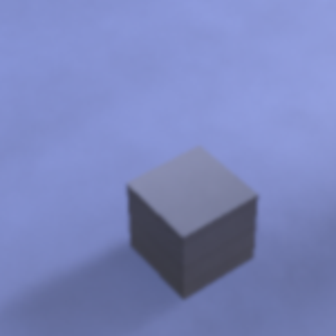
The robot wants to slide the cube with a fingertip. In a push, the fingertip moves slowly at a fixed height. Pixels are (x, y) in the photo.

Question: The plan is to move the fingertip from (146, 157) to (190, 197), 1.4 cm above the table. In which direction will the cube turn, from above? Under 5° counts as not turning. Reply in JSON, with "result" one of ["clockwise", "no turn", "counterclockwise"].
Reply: {"result": "clockwise"}
